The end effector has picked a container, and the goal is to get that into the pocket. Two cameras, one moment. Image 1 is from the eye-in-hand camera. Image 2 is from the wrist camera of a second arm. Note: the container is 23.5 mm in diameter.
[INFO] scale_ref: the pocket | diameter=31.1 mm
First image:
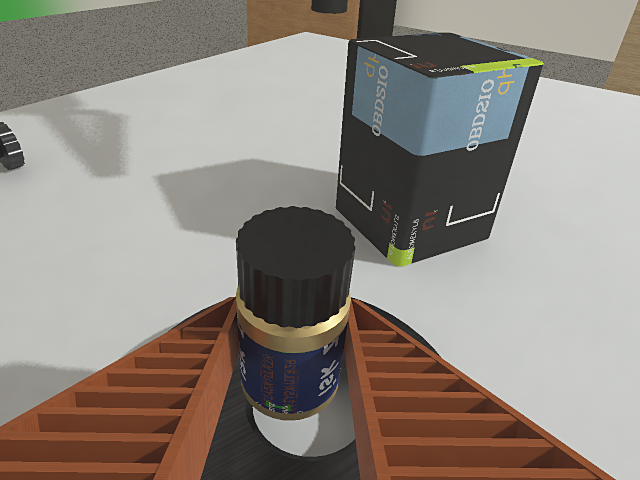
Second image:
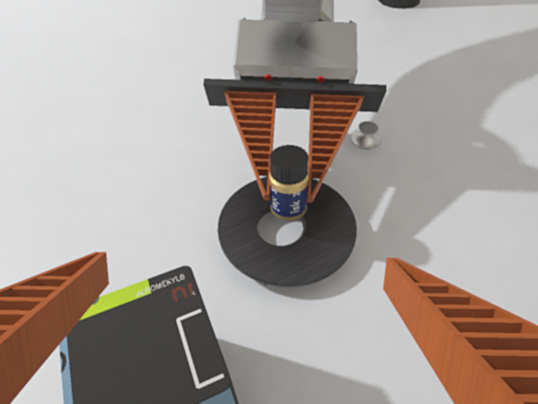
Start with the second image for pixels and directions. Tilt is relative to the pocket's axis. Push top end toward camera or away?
toward
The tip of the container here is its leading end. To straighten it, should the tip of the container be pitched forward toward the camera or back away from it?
The tip should be pitched back away from the camera.
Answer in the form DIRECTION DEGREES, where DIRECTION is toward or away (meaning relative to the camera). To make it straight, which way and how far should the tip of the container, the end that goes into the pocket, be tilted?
away 3
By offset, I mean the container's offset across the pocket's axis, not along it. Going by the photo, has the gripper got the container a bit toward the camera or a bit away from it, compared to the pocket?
A bit away from the camera, 4.1 mm.
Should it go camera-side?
Yes.
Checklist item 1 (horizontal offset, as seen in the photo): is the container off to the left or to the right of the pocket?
Right
